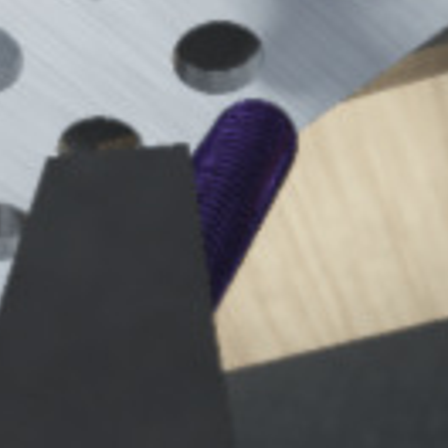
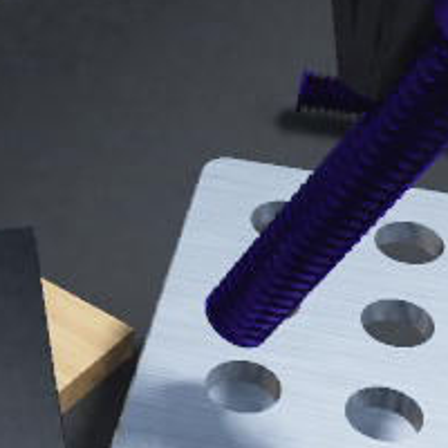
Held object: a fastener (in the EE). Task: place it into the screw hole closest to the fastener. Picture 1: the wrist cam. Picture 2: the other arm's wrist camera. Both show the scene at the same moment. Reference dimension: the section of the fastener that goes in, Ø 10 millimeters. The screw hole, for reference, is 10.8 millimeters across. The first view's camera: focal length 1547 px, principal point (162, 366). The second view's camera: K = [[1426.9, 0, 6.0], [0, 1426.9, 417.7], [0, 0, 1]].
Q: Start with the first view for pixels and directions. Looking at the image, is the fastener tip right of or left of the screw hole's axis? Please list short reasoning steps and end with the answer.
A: Tip at (256, 139), screw hole at (218, 58)
Gap along the axis ≈ 14.4 mm
Pushed straight in, it lands at (249, 56)
Its miss has a component of 31.7 px right
Scale that way ≈ 8.7 px/mm
Offset = 31.7 / 8.7 = 3.6 mm
Answer: Right

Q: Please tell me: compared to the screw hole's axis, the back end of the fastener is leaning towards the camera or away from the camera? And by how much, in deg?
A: 21° towards
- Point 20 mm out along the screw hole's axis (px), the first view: (225, 176)
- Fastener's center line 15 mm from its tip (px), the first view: (224, 192)
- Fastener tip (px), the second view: (234, 319)
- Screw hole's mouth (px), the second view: (243, 386)
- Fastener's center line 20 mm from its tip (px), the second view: (319, 225)
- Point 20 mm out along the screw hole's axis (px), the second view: (261, 277)
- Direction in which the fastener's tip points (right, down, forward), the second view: [-0.40, 0.52, 0.75]
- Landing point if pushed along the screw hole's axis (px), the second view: (223, 396)

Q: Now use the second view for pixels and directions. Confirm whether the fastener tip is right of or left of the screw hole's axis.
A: Left

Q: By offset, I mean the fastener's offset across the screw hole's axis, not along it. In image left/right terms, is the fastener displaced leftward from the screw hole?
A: Yes
